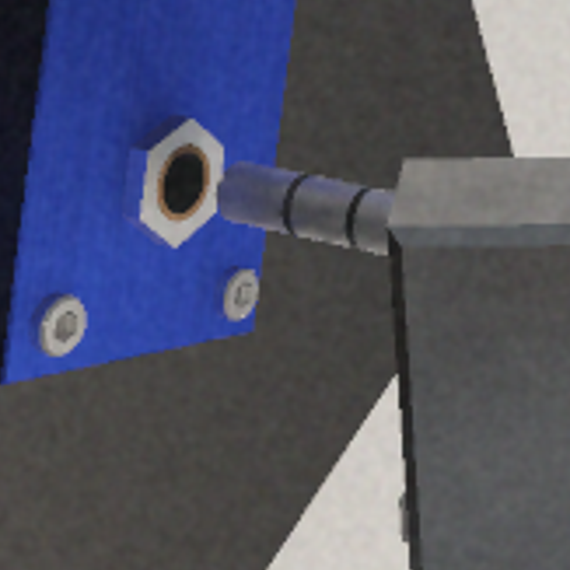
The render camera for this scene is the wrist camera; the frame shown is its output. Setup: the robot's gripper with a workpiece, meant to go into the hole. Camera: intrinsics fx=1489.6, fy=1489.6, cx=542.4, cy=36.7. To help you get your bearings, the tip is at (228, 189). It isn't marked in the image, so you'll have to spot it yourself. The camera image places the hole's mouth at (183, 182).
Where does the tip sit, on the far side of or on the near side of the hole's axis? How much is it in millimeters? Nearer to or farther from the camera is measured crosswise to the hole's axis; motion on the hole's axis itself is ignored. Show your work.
Tip at (228, 189), hole at (183, 182)
Gap along the axis ≈ 5.6 mm
Pushed straight in, it lands at (187, 180)
Its miss has a component of 3.2 px to the far side
Scale that way ≈ 6.0 px/mm
Offset = 3.2 / 6.0 = 0.5 mm
Final answer: 0.5 mm to the far side
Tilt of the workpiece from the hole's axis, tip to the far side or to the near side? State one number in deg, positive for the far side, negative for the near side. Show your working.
If it were straight, the workpiece would be seen about 53° from end-on
It's seen about 55° from end-on
Its back end leans 55 - 53 = 2° to the far side, so its tip points to the near side
Final answer: -2
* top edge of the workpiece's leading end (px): (233, 168)
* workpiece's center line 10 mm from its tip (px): (308, 206)
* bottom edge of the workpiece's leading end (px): (223, 209)
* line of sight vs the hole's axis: 51°
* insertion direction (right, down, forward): [-0.88, -0.13, 0.45]
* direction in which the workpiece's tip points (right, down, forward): [-0.90, -0.13, 0.41]
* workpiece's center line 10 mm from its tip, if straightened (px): (305, 206)
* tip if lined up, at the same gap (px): (224, 192)
